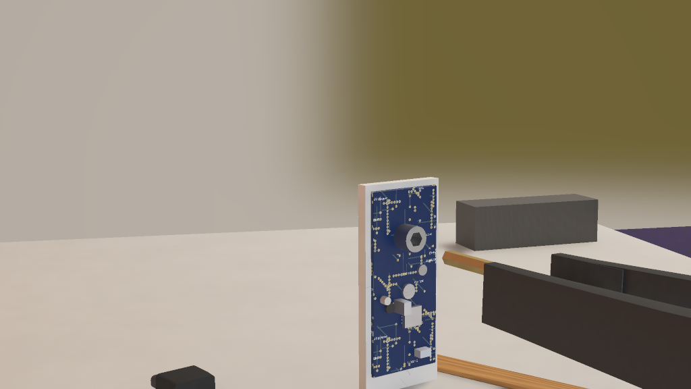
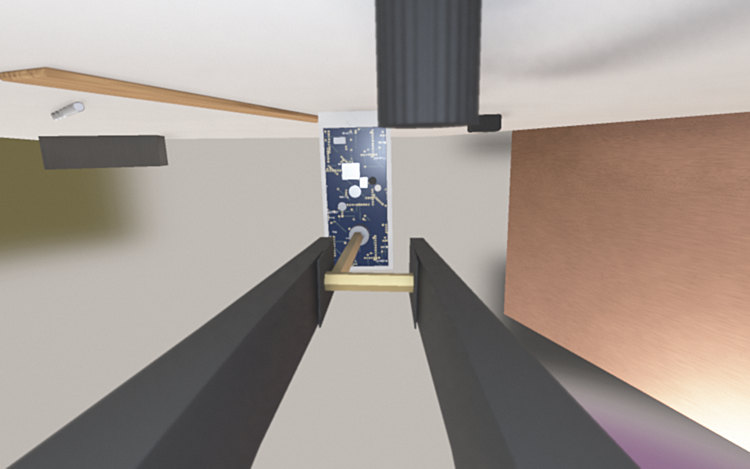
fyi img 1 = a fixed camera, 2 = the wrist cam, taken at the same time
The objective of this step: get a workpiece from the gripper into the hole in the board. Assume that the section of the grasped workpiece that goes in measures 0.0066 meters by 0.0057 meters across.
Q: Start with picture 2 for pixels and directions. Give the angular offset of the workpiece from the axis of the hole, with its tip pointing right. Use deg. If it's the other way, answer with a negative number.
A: 1

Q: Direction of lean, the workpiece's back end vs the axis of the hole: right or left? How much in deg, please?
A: left, 1 deg

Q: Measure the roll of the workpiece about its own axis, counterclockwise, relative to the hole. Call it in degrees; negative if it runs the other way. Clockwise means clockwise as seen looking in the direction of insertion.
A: -2

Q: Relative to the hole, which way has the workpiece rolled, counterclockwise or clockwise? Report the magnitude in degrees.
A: clockwise, 2 deg

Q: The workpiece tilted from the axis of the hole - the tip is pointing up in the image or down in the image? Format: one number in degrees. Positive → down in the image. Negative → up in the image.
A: 1

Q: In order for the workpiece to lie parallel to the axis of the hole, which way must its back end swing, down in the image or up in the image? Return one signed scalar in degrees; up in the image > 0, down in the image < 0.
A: -1

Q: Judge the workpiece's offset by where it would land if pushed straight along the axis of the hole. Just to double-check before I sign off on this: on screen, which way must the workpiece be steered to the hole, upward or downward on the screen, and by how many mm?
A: Downward, 4.3 mm

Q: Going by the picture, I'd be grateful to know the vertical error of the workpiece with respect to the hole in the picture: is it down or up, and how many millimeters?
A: Up, 4.3 mm

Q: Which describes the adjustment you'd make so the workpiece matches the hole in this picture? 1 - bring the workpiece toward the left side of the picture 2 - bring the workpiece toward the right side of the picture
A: 1

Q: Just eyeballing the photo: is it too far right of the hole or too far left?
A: It's too far right.
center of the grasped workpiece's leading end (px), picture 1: [446, 257]
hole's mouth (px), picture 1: [416, 239]
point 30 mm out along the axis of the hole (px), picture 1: [460, 249]
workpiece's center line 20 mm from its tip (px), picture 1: [479, 265]
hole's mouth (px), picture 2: [358, 235]
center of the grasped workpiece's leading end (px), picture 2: [357, 237]
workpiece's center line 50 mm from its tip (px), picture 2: [345, 260]
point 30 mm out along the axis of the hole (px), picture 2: [354, 248]
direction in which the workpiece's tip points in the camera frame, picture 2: [0.04, -0.17, 0.98]
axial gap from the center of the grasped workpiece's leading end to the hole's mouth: 22.3 mm
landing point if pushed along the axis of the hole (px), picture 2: [360, 228]
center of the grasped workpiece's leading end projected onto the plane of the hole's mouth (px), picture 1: [414, 248]
